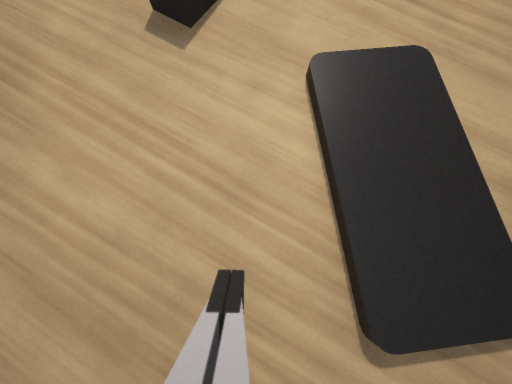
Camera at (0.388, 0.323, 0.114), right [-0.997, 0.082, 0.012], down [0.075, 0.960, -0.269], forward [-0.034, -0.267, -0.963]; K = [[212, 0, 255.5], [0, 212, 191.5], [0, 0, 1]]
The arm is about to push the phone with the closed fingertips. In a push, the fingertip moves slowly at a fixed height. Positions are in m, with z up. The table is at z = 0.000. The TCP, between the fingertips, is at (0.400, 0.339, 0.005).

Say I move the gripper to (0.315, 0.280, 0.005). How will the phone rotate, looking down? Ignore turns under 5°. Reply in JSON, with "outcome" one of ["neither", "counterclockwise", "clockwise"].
{"outcome": "clockwise"}
